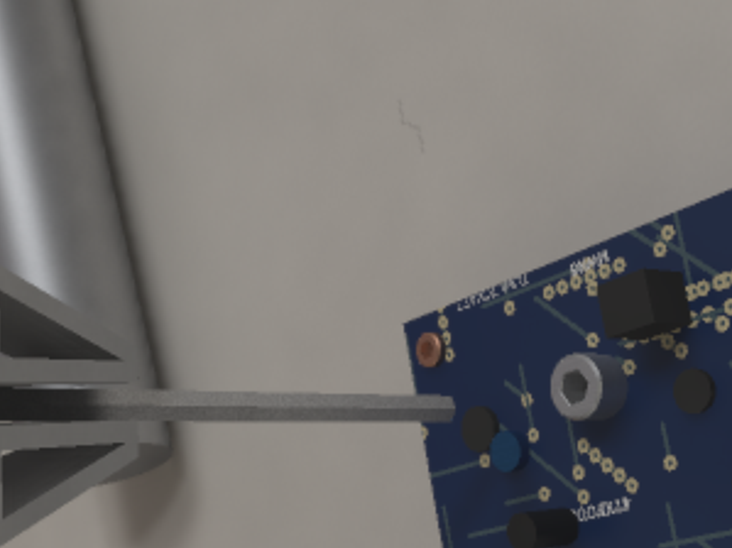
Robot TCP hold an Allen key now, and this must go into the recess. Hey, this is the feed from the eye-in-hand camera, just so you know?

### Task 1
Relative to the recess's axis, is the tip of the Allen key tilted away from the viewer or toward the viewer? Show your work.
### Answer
If it were straight, the Allen key would be seen about 45° from end-on
It's seen about 53° from end-on
Its tail end leans 53 - 45 = 8° away from the viewer, so its tip points toward the viewer
=> toward

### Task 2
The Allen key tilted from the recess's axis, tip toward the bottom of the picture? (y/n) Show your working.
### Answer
Tip at [447, 409]
50 mm back along its center line: [56, 404]
If it were straight, that would be at [84, 420]
The difference has a component of 16.3 px toward the top of the picture
At about 10.03 px/mm, that's 16.3 / 10.03 = 1.6 mm
Its tail end leans asin(1.6 / 50) = 2° that way, so its tip points toward the bottom of the picture
=> yes

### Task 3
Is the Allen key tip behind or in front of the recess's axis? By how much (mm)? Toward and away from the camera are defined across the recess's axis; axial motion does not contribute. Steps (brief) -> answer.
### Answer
Tip at [447, 409], recess at [573, 387]
Gap along the axis ≈ 8.5 mm
Pushed straight in, it lands at [493, 407]
Its miss has a component of 80.5 px away from the viewer
Scale that way ≈ 5.87 px/mm
Offset = 80.5 / 5.87 = 13.7 mm
=> behind, 13.7 mm
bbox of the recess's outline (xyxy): [560, 370, 587, 404]
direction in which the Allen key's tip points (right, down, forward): [0.77, 0.01, 0.64]
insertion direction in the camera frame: [0.68, -0.02, 0.73]
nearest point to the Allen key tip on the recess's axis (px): [528, 387]
